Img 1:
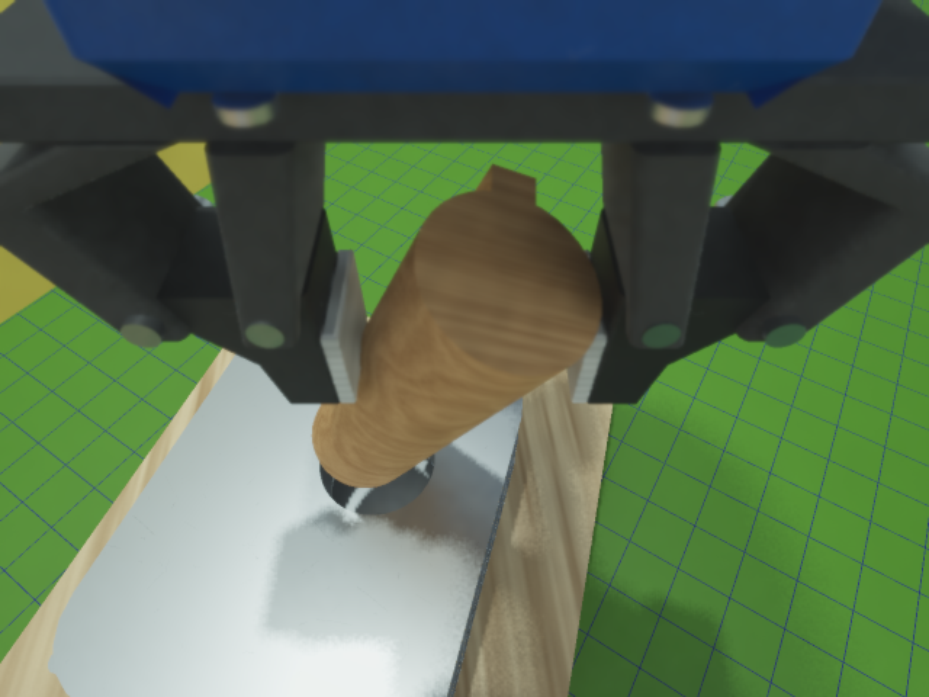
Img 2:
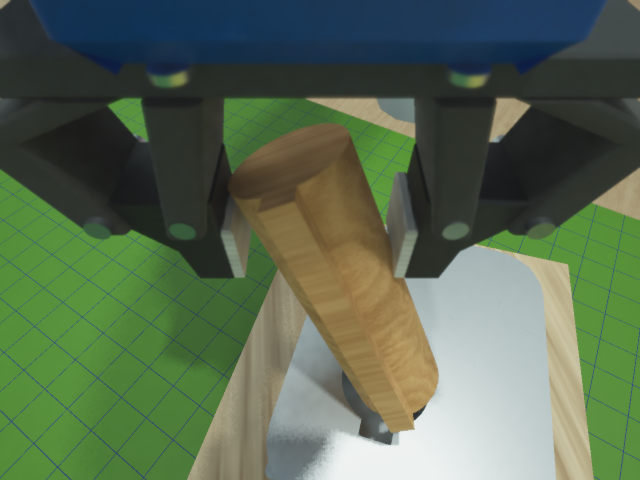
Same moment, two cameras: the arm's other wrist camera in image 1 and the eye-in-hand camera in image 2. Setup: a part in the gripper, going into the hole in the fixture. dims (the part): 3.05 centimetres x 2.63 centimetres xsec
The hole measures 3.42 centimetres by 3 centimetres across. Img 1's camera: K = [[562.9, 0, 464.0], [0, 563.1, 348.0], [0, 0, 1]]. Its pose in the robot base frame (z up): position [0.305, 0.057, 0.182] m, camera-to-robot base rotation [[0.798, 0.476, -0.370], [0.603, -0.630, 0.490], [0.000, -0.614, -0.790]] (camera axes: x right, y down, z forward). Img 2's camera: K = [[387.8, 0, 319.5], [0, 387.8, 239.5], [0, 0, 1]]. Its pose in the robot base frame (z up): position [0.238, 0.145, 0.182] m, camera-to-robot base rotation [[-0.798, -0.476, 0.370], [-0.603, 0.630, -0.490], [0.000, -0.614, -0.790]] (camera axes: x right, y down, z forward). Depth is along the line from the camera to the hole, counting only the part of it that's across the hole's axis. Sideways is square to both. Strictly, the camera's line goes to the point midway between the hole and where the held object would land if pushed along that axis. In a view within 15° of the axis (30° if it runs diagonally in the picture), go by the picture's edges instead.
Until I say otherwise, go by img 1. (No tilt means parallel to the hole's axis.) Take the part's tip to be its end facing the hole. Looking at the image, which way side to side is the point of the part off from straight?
Left

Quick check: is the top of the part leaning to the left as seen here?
No.

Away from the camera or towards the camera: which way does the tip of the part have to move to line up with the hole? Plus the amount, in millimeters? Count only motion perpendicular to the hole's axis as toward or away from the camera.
Towards, 2.3 mm

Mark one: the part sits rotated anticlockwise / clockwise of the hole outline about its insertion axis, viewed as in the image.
anticlockwise

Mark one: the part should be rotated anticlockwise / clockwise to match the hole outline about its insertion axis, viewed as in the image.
clockwise

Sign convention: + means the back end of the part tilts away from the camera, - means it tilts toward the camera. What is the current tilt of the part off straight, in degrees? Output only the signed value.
-20.6

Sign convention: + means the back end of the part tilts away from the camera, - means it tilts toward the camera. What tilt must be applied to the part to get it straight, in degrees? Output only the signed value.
+20.6
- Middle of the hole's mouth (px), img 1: [377, 459]
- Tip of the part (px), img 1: [365, 434]
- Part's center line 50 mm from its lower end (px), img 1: [432, 364]
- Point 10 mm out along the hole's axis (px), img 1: [372, 440]
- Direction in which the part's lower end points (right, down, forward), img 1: [-0.38, 0.37, 0.85]
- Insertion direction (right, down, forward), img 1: [0.00, 0.61, 0.79]
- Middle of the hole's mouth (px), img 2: [385, 380]
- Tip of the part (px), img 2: [396, 376]
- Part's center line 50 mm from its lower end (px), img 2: [341, 267]
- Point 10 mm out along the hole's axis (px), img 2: [389, 370]
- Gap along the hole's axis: 10.0 mm
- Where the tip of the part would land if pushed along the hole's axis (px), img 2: [391, 386]
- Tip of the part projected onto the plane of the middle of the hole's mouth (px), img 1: [371, 453]
